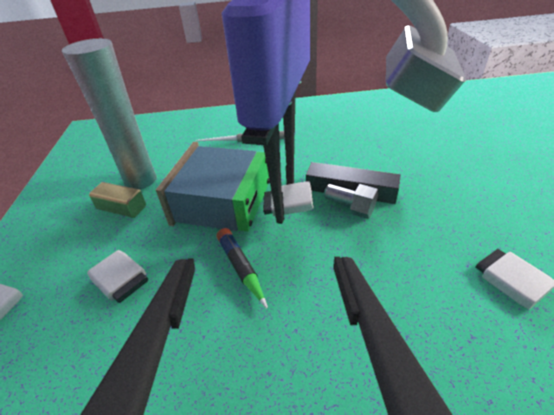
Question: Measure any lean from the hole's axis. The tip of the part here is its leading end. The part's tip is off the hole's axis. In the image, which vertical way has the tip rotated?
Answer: Down
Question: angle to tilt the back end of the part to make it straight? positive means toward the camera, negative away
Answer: +4°
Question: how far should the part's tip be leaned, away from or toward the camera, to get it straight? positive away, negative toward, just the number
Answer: +4°
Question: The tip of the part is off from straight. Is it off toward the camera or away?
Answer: toward
